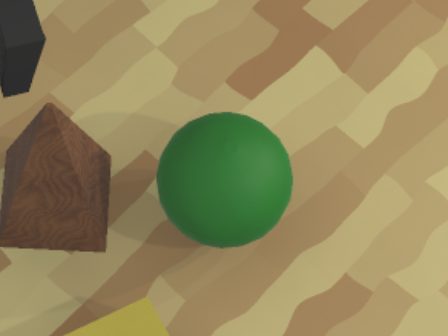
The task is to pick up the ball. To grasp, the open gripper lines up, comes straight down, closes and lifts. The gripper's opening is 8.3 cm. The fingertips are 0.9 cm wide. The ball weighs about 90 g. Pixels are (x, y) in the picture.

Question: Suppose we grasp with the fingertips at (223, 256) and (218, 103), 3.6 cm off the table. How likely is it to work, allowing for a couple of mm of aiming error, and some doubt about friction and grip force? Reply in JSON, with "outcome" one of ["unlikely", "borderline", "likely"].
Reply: {"outcome": "likely"}
